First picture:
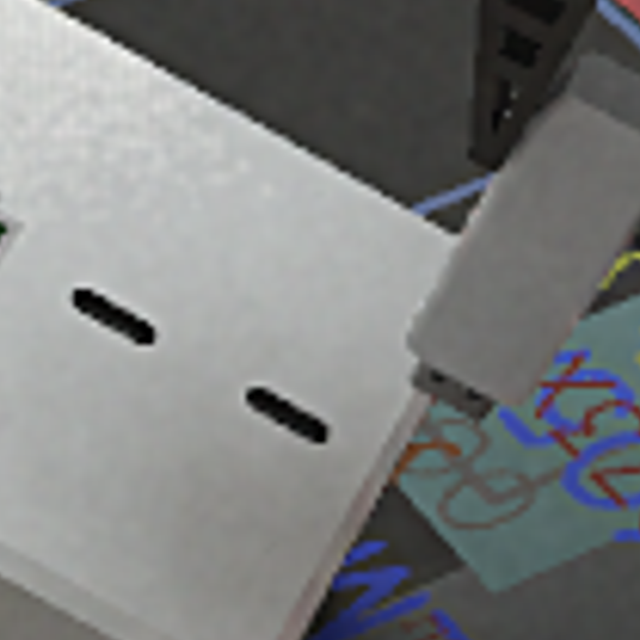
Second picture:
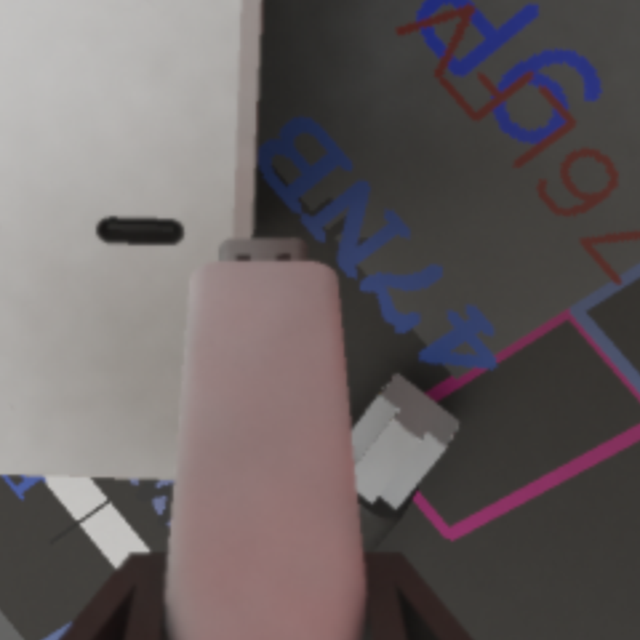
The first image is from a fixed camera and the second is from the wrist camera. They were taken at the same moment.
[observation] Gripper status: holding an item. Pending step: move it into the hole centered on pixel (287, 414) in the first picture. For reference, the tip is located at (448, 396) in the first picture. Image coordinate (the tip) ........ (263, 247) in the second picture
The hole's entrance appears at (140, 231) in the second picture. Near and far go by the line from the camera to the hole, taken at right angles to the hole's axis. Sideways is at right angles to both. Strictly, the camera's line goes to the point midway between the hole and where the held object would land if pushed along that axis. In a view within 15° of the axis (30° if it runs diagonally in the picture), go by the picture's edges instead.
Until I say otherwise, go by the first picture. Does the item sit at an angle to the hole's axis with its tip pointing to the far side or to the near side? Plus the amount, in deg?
5 degrees to the far side
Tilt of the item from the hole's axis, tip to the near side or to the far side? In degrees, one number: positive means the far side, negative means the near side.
+5
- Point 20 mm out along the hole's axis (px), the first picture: (358, 283)
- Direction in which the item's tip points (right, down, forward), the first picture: [-0.33, 0.51, 0.80]
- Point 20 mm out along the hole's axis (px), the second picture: (120, 345)
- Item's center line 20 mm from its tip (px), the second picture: (264, 394)
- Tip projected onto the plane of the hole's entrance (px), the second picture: (263, 201)
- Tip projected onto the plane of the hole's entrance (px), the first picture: (414, 453)
